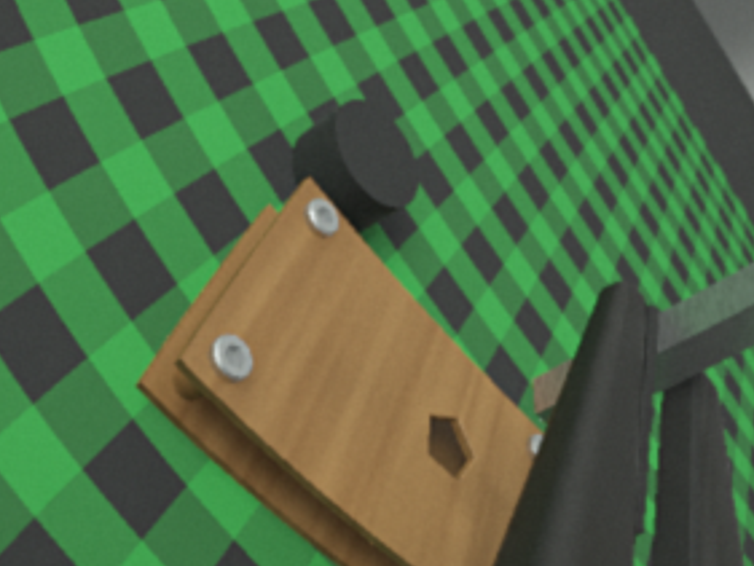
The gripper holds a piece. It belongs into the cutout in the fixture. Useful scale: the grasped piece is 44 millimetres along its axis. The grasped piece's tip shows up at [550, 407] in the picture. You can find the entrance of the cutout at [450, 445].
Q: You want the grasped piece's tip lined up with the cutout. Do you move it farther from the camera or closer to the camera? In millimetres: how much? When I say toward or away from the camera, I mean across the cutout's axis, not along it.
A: 0 mm
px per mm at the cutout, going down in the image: 6.0
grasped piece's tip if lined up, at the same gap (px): [549, 406]
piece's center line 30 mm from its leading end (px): [711, 326]
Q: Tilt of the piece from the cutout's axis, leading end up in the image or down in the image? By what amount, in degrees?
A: down, 3°
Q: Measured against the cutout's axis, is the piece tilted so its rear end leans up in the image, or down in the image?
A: up
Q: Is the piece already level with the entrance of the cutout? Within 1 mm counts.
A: no
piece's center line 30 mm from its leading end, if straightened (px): [719, 335]
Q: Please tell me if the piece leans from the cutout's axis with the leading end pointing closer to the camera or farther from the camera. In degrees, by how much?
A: farther, 2°
